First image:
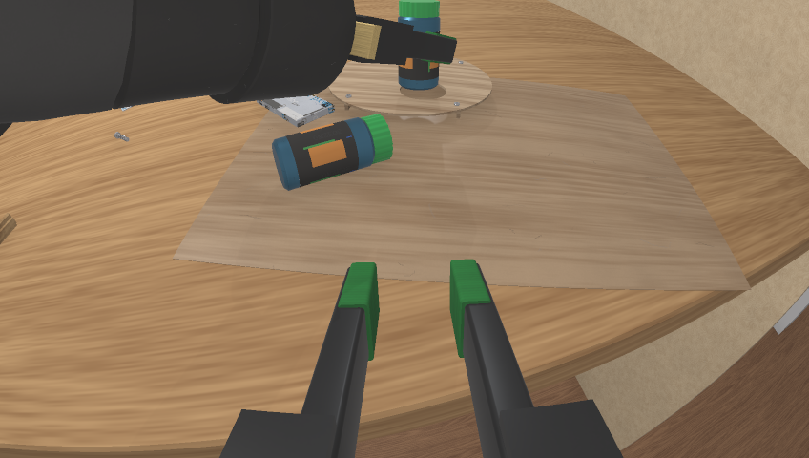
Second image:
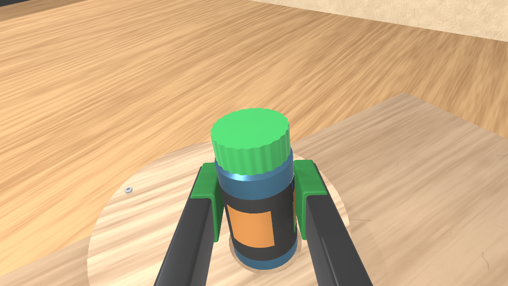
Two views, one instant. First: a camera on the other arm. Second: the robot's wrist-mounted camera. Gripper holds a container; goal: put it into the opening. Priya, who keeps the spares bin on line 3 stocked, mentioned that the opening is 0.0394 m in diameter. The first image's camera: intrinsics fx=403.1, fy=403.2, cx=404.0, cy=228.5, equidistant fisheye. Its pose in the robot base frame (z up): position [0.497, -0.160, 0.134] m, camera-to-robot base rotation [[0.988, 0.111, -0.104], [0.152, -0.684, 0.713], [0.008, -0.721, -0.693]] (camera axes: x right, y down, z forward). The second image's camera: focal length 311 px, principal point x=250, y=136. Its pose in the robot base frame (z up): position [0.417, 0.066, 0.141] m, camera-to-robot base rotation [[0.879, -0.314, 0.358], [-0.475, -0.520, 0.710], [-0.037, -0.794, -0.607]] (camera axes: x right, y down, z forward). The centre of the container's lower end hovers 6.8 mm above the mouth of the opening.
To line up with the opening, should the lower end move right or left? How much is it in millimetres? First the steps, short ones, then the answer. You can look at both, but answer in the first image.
Lower end at x=418, y=85, opening at x=423, y=89
Gap along the axis ≈ 6.8 mm
Pushed straight in, it lands at x=418, y=92
Its miss has a component of 4.7 px left
Scale that way ≈ 1.2 px/mm
Offset = 4.7 / 1.2 = 3.9 mm
Final answer: 3.9 mm right

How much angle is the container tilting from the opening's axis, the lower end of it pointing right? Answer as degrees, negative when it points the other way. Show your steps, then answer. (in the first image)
Lower end at x=418, y=85
50 mm back along its center line: x=419, y=25
If it were straight, that would be at x=420, y=27
The difference has a component of 1.1 px left
At about 1.3 px/mm, that's 1.1 / 1.3 = 0.8 mm
Its back end leans asin(0.8 / 50) = 1° that way, so its lower end points right
Final answer: 1

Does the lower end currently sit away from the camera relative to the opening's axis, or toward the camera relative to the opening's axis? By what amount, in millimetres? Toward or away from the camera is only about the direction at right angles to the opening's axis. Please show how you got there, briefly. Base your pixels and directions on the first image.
The first image: lower end at x=418, y=85, opening at x=423, y=89
The second image: lower end at x=265, y=243, opening at x=265, y=239
Let g be the gap along the axis, d the offset away from the first image's camera, and s the offset to the right in the first image
s ≈ -3.9 mm
In the first image it looks 3.9 mm out along the axis: 0.91 g + 0.41 d = 3.9
In the second image it looks 0.2 mm across the axis (right is positive): -0.58 d + 0.81 s = 0.2
Solving: g = 6.9 mm, d = -5.8 mm
Final answer: 5.8 mm toward

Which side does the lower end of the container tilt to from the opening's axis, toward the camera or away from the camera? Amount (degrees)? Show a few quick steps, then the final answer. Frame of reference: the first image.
If it were straight, the container would be seen about 67° from end-on
It's seen about 73° from end-on
Its back end leans 73 - 67 = 6° away from the camera, so its lower end points toward the camera
Final answer: 6 degrees toward
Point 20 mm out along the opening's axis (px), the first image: x=423, y=68
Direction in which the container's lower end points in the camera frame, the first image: [0.00, 0.80, 0.60]
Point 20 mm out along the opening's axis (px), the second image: x=264, y=216
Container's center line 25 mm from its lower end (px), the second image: x=260, y=208
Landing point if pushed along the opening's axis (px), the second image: x=265, y=251

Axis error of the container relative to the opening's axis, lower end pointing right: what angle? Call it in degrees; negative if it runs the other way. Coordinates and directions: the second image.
5

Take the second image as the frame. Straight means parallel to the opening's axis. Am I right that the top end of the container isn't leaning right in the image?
Yes
